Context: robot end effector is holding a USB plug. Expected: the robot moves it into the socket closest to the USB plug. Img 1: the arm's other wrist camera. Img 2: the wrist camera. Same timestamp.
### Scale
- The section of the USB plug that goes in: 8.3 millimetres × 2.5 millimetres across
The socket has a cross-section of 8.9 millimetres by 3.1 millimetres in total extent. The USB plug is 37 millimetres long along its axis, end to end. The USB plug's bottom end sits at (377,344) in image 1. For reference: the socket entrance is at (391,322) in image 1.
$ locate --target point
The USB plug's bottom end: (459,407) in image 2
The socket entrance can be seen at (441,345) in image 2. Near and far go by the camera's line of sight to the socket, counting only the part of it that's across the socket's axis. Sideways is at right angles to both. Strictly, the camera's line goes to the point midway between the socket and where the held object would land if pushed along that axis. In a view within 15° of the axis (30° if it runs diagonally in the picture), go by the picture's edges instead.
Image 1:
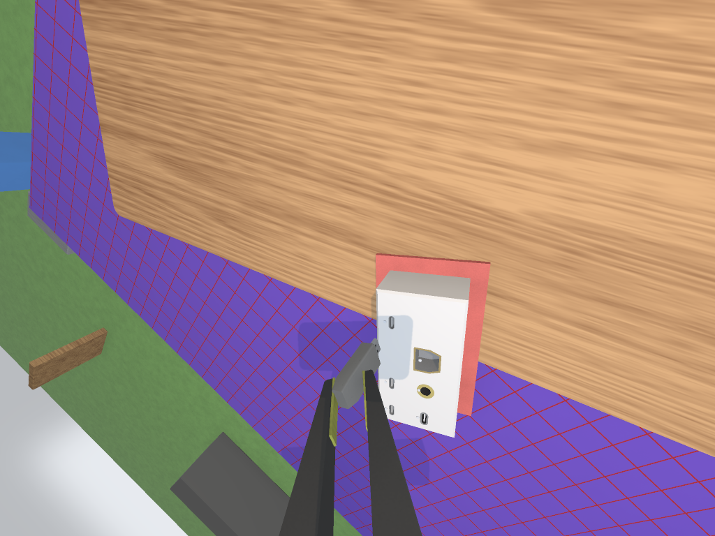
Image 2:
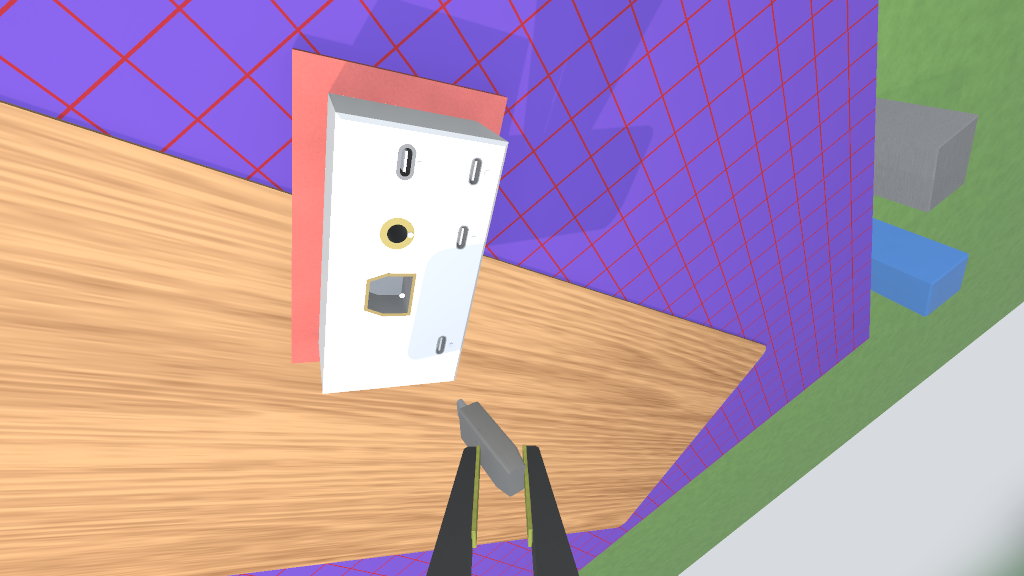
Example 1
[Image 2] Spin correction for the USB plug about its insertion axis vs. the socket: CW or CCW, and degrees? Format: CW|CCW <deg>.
CW 12
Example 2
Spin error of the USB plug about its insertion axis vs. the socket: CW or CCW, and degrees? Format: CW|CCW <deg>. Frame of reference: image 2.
CCW 12
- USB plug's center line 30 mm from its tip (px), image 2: (504,464)
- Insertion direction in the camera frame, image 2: [-0.39, -0.51, 0.77]
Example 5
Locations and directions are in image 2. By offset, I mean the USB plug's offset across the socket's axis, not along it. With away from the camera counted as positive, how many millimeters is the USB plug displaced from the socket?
4.1 mm
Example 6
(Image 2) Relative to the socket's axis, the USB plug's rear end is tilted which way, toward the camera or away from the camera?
Toward
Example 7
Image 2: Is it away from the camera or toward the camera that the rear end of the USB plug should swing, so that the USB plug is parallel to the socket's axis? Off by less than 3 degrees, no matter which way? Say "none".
Away
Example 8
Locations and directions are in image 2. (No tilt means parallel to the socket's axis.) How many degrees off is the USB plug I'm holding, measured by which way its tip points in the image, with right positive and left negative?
-11°
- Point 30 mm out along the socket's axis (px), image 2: (463,396)
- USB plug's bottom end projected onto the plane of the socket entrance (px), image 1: (392,316)
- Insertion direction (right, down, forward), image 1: [0.36, -0.35, 0.86]
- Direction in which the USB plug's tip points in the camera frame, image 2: [-0.54, -0.37, 0.75]
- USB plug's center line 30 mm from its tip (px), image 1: (348,386)
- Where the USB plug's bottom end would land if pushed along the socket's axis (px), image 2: (438,354)
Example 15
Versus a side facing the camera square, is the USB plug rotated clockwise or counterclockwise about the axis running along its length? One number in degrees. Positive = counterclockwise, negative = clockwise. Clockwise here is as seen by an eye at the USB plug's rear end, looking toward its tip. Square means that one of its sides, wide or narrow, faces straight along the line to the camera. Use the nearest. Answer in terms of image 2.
-24
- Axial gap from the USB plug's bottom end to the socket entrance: 30.6 mm
